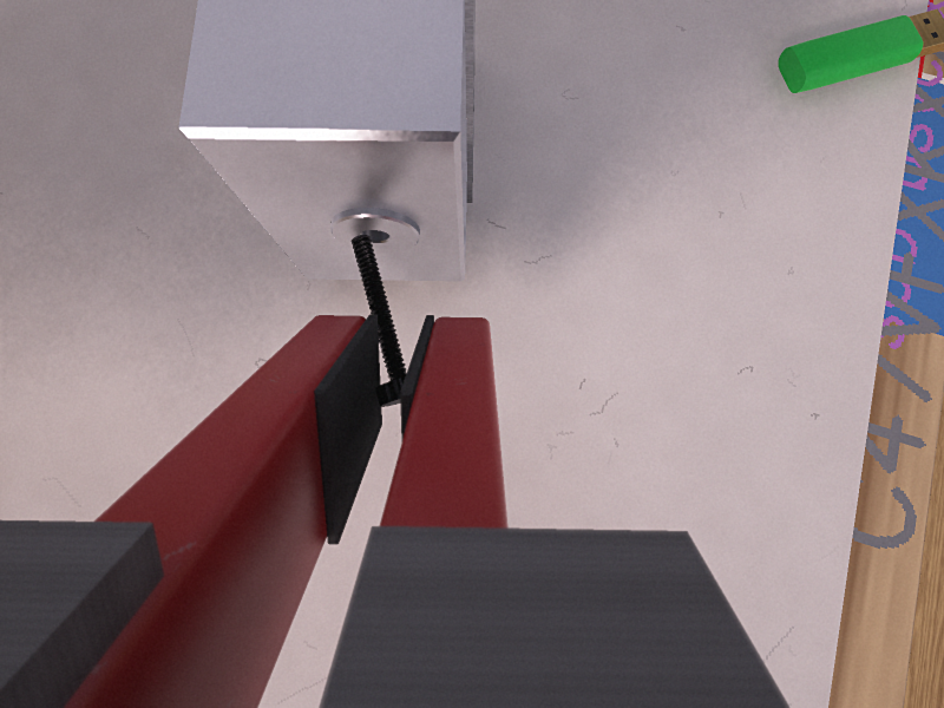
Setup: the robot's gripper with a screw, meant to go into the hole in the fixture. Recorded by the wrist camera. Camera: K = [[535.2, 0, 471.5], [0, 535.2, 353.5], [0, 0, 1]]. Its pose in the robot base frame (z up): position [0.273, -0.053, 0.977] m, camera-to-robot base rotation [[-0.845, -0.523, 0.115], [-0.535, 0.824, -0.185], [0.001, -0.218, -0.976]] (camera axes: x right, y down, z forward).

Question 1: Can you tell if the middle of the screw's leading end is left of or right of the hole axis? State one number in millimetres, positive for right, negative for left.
-2.9

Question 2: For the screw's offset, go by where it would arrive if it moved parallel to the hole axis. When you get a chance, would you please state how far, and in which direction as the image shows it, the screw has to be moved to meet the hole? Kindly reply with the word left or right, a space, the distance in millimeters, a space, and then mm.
right 2.9 mm

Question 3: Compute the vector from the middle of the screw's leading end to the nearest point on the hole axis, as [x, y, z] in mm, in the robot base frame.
[-2.4, -1.5, -0.6]

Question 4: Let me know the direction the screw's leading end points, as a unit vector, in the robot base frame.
[0.75, -0.66, 0.07]

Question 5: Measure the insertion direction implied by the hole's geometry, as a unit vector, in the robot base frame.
[0.52, -0.85, 0.00]
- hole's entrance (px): [375, 236]
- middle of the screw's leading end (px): [360, 238]
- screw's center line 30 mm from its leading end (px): [400, 383]
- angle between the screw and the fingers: 64°
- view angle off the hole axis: 66°

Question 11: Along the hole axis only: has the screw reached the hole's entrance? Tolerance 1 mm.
yes
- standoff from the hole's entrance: 0.7 mm
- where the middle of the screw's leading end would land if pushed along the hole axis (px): [360, 235]
